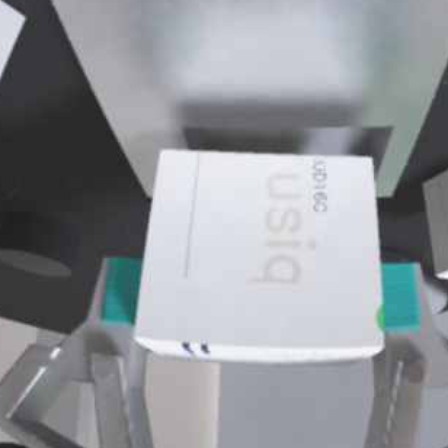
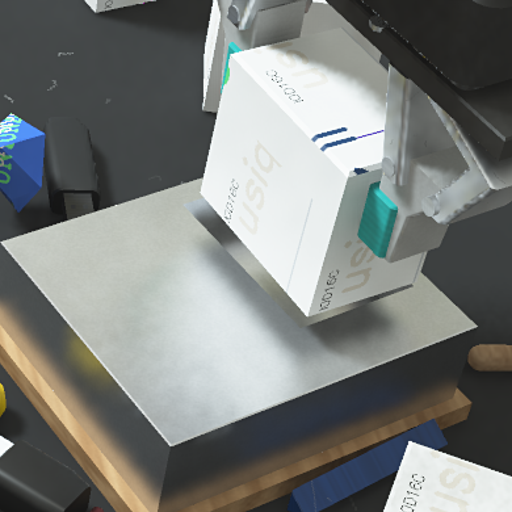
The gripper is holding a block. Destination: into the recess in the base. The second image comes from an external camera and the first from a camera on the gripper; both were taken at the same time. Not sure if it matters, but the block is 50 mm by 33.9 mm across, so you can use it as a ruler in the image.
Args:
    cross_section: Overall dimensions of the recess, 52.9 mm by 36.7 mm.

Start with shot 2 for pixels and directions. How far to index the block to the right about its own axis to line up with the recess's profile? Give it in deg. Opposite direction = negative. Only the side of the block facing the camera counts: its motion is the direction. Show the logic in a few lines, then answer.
Across its leading end, its midline runs from (254, 254) to (356, 224)
Matched to the recess, that would run from (256, 256) to (354, 223)
So it's rolled about 2° to the left
Final answer: 2
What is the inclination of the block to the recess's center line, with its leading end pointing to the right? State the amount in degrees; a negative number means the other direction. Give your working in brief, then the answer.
Leading end at (306, 239)
30 mm back along its center line: (331, 148)
If it were straight, that would be at (329, 146)
The difference has a component of 2.5 px to the right
At about 4.11 px/mm, that's 2.5 / 4.11 = 0.6 mm
Its back end leans asin(0.6 / 30) = 1° that way, so its leading end points to the left
Final answer: -1
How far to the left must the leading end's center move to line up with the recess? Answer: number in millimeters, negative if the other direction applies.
2.1
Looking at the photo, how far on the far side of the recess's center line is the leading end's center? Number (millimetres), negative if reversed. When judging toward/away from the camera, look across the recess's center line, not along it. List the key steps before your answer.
Shot 2: leading end at (306, 239), recess at (296, 244)
Shot 1: leading end at (265, 183), recess at (287, 163)
Let g be the gap along the axis, d the offset away from shot 2's camera, and s the offset to the right in shot 2
s ≈ 2.1 mm
In shot 2 it looks 1.9 mm out along the axis: 0.78 g + 0.63 d = 1.9
In shot 1 it looks -5.9 mm across the axis (right is positive): 0.69 d - 0.72 s = -5.9
Solving: g = 7.6 mm, d = -6.4 mm
Final answer: -6.4
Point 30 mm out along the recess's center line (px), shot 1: (288, 267)
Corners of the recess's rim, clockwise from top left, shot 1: (181, 127), (394, 126), (371, 190), (201, 191)
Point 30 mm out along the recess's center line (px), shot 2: (318, 154)
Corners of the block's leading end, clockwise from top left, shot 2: (204, 197), (304, 169), (410, 283), (307, 316)
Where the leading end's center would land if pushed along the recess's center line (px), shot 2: (300, 261)
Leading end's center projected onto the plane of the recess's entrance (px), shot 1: (265, 158)
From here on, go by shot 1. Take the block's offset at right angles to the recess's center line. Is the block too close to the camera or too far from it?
Too close
